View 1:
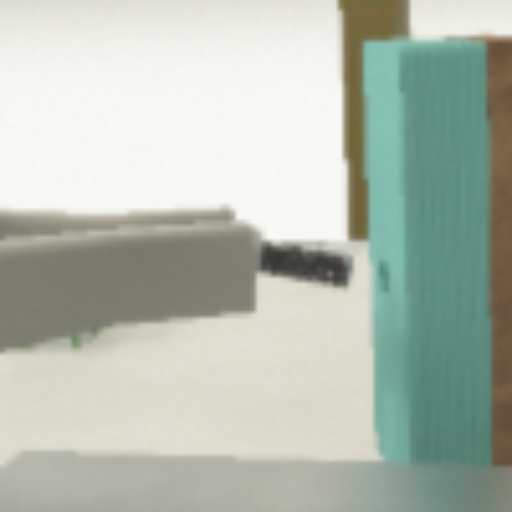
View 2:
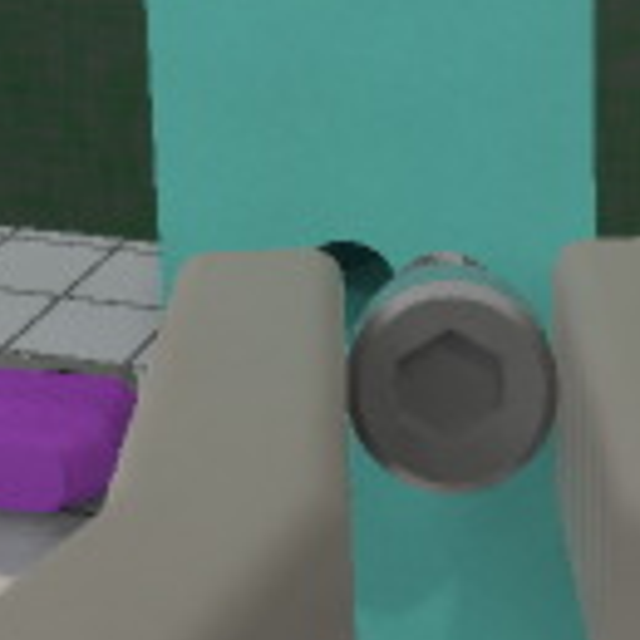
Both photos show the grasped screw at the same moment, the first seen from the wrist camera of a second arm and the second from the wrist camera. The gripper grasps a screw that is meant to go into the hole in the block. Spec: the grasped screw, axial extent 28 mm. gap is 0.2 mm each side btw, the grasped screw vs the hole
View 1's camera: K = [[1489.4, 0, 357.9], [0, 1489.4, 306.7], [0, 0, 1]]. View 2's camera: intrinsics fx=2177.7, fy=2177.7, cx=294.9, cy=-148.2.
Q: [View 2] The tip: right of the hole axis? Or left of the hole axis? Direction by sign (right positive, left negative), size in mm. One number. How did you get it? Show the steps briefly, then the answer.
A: Tip at (445, 305), hole at (343, 292)
Gap along the axis ≈ 9.5 mm
Pushed straight in, it lands at (437, 252)
Its miss has a component of 97.5 px right
Scale that way ≈ 13.38 px/mm
Offset = 97.5 / 13.38 = 7.3 mm
=> 7.3
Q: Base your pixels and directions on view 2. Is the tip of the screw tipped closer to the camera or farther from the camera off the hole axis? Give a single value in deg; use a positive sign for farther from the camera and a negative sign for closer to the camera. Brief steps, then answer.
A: If it were straight, the screw would be seen about 24° from end-on
It's seen about 10° from end-on
Its back end leans 24 - 10 = 14° closer to the camera, so its tip points farther from the camera
=> 14
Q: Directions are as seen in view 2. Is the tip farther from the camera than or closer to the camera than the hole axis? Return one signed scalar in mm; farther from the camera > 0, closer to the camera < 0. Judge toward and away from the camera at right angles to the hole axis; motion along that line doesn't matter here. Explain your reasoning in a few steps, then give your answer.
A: View 2: tip at (445, 305), hole at (343, 292)
View 1: tip at (348, 272), hole at (384, 276)
Let g be the gap along the axis, d the offset away from view 2's camera, and s the offset to the right in view 2
s ≈ 7.3 mm
In view 2 it looks 1.1 mm out along the axis: 0.4 g + 0.92 d - 0.05 s = 1.1
In view 1 it looks 7.5 mm out along the axis: 0.97 g + 0.03 d - 0.23 s = 7.5
Solving: g = 9.5 mm, d = -2.6 mm
=> -2.6
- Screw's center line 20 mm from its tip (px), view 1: (257, 256)
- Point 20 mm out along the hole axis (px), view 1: (295, 283)
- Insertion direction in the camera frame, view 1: [0.97, -0.08, 0.21]
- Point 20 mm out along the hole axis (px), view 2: (347, 415)
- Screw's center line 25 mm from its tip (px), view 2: (450, 381)
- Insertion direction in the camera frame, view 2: [0.01, -0.21, 0.98]
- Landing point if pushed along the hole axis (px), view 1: (391, 269)
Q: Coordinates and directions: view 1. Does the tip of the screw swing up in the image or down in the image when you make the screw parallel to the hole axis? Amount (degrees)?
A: Up, 14°
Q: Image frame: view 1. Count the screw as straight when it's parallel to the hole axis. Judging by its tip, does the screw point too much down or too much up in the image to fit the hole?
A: down
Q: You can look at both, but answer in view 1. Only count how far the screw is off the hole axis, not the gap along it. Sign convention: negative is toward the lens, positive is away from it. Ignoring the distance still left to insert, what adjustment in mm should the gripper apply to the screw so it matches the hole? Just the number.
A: 7.6
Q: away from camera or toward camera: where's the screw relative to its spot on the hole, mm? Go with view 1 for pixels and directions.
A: toward camera, 7.6 mm
